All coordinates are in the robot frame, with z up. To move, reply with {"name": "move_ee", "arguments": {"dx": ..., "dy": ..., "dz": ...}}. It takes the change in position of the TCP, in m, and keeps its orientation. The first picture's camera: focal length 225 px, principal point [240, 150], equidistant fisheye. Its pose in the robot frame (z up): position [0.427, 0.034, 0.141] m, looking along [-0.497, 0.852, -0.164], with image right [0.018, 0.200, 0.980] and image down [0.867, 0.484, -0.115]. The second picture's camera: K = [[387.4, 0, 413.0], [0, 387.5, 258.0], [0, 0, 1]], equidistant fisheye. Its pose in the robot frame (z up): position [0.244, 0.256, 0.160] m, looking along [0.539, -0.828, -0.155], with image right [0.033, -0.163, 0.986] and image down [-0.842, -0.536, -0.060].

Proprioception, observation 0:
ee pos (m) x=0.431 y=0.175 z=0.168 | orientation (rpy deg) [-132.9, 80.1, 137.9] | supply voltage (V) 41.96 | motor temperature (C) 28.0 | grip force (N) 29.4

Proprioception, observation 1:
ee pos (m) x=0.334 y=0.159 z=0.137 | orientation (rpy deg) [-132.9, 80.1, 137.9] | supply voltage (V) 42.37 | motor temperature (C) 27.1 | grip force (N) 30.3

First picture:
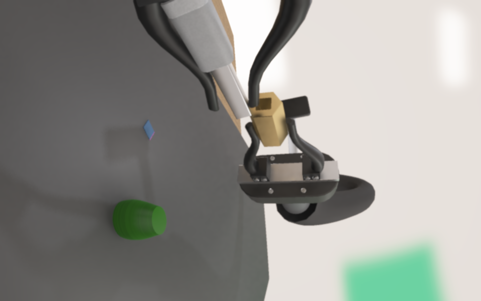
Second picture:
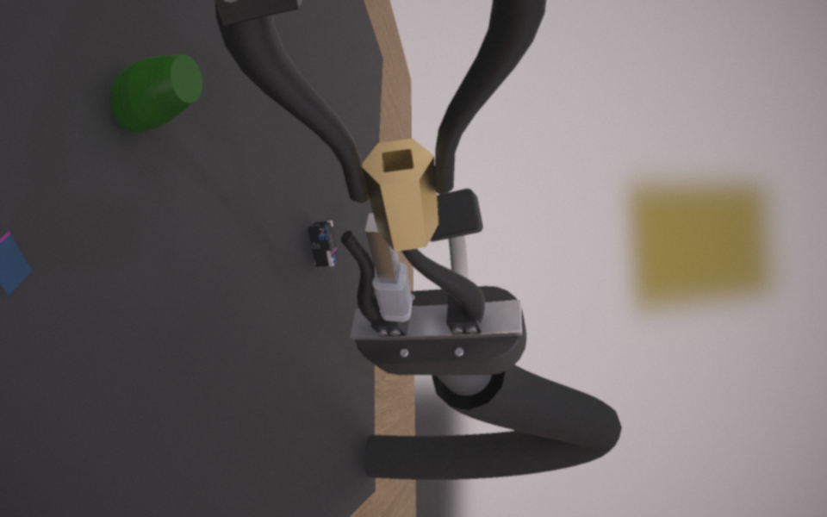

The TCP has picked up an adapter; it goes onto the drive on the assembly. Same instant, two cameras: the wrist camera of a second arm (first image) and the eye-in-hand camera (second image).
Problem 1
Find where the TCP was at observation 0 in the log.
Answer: x=0.431 y=0.175 z=0.168

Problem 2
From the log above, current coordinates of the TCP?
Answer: x=0.334 y=0.159 z=0.137

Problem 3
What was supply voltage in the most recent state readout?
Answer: 42.37 V

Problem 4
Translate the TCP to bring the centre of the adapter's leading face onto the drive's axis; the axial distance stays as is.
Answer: {"name": "move_ee", "arguments": {"dx": 0.005, "dy": 0.001, "dz": -0.012}}

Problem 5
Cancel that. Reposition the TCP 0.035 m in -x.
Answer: {"name": "move_ee", "arguments": {"dx": -0.035, "dy": 0.000, "dz": 0.000}}
